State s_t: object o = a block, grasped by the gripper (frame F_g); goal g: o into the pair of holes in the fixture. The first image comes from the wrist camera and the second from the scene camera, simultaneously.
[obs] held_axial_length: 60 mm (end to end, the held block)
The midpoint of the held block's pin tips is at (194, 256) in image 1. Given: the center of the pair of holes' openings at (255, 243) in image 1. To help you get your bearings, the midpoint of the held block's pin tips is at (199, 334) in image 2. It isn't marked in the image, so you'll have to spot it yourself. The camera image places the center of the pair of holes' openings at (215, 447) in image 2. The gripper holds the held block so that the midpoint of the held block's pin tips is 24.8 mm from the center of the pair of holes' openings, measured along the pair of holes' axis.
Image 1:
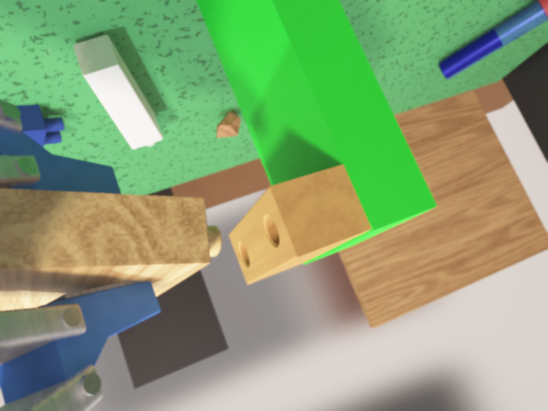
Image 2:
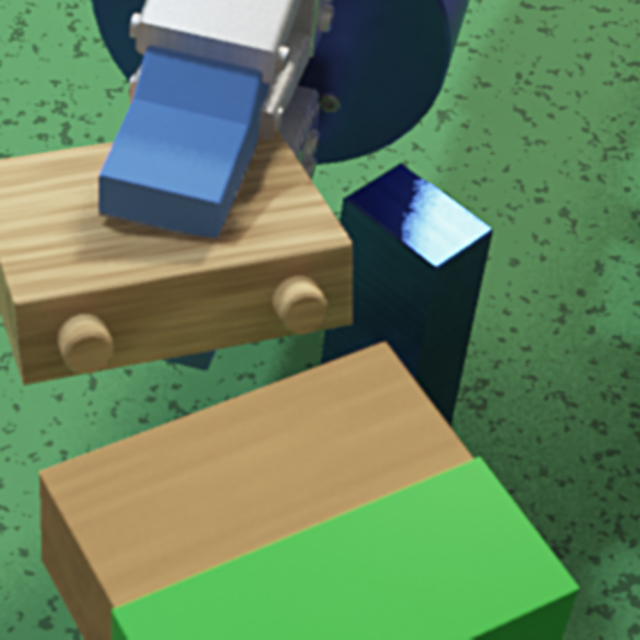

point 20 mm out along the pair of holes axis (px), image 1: (205, 261)
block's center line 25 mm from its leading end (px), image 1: (114, 258)
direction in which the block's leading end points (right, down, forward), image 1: [0.87, 0.04, 0.50]
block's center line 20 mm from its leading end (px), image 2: (172, 277)
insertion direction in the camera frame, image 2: [0.50, 0.64, -0.59]
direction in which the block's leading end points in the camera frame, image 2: [0.31, 0.47, -0.83]
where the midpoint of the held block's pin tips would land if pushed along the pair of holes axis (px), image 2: (266, 433)
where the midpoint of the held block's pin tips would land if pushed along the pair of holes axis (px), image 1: (261, 233)
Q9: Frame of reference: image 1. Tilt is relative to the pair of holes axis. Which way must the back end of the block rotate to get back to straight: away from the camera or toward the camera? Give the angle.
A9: Away from the camera, 10°
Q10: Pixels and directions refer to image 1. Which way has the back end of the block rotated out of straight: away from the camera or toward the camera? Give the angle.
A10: Toward the camera, 10°
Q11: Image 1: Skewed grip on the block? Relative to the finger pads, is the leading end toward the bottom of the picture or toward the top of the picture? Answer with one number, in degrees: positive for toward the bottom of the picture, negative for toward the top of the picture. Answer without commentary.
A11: +15
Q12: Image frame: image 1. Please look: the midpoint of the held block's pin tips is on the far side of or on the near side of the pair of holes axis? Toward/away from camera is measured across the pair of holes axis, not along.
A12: near side
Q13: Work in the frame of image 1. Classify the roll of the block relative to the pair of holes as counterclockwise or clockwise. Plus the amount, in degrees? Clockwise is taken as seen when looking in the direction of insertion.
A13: 1° counterclockwise
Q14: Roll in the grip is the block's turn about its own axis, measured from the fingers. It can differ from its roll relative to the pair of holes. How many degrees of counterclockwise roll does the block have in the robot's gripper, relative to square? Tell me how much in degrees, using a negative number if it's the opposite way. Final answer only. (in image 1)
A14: -1
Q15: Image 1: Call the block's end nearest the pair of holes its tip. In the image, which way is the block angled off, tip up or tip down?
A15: Tip down
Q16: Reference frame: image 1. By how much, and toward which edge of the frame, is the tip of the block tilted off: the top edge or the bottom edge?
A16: 17° toward the bottom edge
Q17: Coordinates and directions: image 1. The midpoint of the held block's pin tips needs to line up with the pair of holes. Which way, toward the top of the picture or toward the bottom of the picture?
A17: down
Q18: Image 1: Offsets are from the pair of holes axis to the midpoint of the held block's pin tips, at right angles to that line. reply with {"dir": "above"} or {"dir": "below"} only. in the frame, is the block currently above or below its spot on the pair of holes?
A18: {"dir": "above"}
